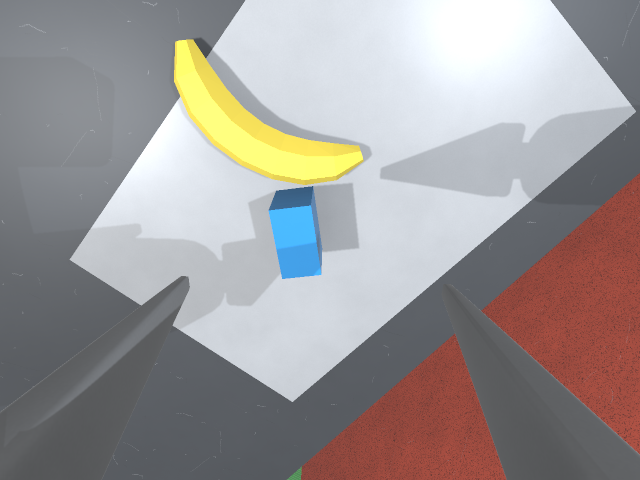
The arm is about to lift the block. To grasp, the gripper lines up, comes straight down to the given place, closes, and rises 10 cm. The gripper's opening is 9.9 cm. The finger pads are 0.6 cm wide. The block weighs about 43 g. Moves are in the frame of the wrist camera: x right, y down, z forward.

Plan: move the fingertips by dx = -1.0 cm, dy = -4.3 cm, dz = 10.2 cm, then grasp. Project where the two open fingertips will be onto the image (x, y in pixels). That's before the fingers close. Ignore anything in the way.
(226, 198) and (377, 203)

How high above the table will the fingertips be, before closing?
1.6 cm

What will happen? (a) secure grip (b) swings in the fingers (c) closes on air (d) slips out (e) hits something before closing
a

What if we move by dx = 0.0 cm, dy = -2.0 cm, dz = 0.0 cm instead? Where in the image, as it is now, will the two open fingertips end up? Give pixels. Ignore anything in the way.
(189, 230) and (442, 237)

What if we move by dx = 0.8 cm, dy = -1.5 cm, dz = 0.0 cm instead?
(209, 242) and (463, 249)

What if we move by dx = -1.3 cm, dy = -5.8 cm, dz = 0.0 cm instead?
(155, 133) and (408, 140)
